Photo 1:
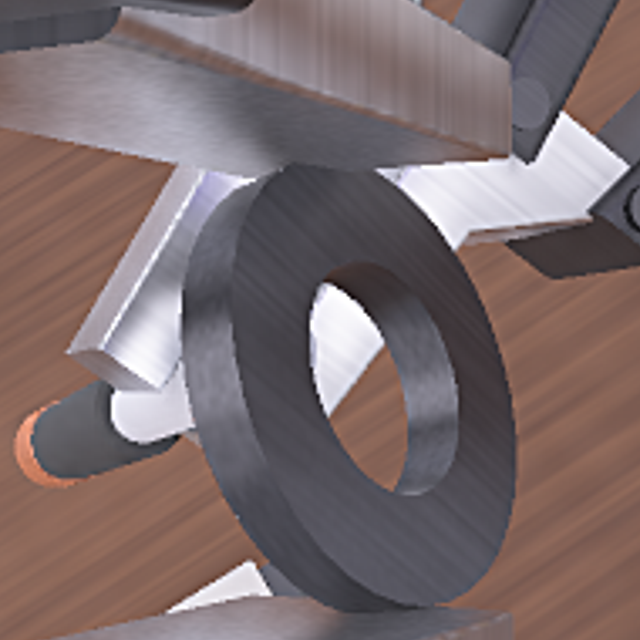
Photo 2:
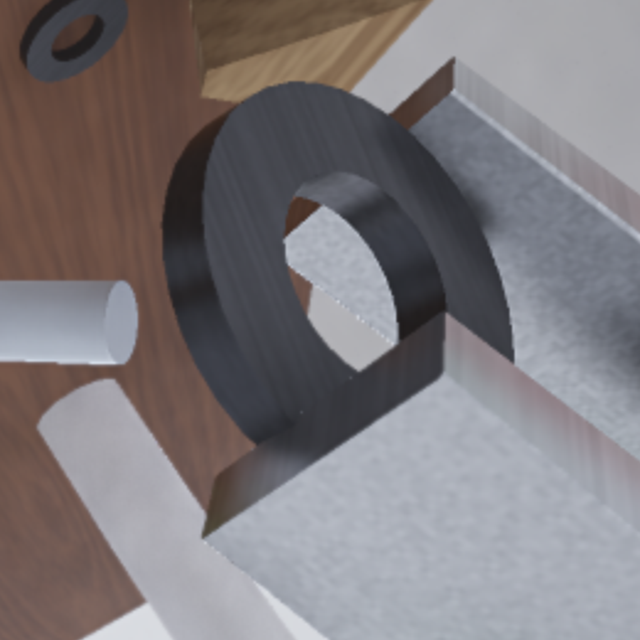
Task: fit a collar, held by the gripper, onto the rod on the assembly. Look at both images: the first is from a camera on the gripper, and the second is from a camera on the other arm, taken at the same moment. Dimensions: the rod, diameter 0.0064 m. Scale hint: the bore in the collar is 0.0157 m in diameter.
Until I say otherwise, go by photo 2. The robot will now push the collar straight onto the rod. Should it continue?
Not yet. Tilt the collar's back end 20° toward the bottom of the picture and 27° further from the camera, pivoting on its leading end. Move the collar 4 mm nearer to the camera. Then guide it straight on.
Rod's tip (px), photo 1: [276, 352]
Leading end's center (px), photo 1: [336, 393]
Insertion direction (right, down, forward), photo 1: [-0.37, 0.11, 0.92]
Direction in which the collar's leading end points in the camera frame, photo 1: [-0.79, 0.25, 0.56]
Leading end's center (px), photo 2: [320, 295]
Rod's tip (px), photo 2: [121, 322]
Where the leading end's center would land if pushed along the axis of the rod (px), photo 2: [142, 294]
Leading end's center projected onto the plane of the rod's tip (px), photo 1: [271, 414]
